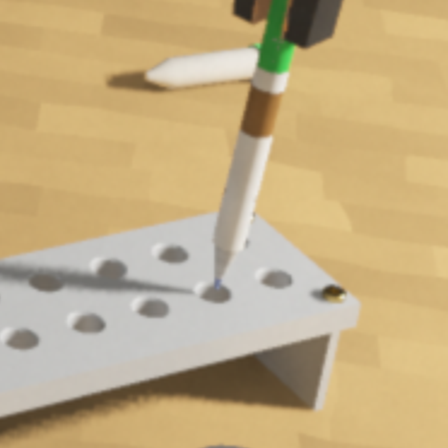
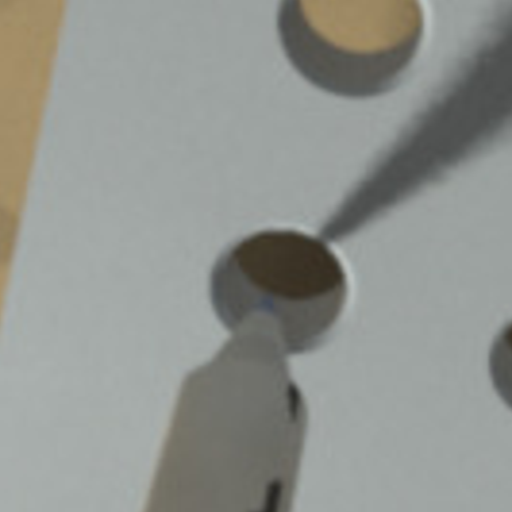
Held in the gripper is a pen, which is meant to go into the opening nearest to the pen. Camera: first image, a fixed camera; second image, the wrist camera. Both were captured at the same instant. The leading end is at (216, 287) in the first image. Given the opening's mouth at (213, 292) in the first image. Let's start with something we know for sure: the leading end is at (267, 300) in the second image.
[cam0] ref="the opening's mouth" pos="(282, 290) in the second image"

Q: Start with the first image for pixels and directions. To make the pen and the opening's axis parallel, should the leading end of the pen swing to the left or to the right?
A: Right
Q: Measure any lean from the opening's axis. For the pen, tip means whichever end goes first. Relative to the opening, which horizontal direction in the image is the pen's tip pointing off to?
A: Left
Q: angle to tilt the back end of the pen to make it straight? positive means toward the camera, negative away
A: +3°
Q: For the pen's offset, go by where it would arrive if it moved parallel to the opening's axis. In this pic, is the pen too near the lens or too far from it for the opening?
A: Too near
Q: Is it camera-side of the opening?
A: Yes.
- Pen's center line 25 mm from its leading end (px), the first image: (236, 209)
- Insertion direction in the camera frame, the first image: [-0.10, 0.88, 0.47]
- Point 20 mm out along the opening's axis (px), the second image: (246, 431)
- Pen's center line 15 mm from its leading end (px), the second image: (238, 419)
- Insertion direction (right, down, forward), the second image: [0.00, -0.41, 0.91]
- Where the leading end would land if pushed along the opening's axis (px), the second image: (271, 287)
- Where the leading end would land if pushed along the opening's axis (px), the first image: (215, 294)
